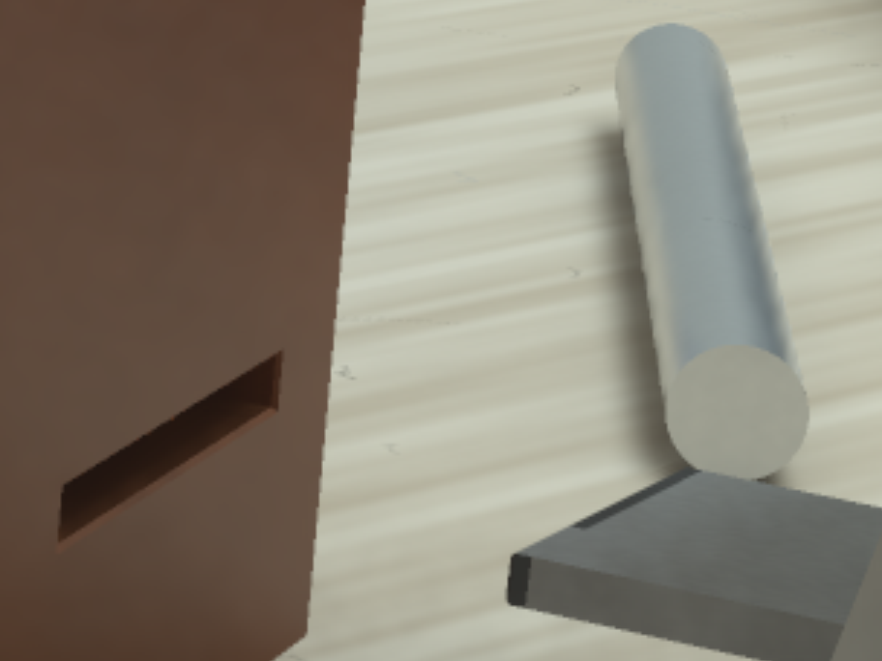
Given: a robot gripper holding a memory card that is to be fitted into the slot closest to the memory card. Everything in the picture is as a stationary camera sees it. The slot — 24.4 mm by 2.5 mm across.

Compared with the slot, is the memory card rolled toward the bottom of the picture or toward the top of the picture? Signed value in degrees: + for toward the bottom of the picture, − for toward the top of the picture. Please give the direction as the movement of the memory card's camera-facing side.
-6.1
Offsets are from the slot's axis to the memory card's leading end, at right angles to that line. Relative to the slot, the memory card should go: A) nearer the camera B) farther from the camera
A
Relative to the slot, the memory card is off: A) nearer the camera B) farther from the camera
B
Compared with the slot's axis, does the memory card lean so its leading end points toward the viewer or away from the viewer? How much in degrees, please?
toward, 0.1 degrees
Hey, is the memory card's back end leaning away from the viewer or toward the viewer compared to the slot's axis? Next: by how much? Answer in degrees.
away, 0.1 degrees
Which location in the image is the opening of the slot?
(175, 447)
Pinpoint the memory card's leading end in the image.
(597, 531)
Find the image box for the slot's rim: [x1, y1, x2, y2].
[59, 355, 280, 547]
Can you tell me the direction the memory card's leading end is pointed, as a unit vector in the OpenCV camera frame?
[-0.89, -0.13, 0.44]
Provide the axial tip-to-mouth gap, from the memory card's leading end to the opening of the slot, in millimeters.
19 mm
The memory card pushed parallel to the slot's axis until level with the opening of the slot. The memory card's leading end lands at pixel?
(184, 441)
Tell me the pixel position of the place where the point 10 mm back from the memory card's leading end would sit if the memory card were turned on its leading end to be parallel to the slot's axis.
(830, 583)
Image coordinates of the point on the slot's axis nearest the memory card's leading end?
(588, 538)
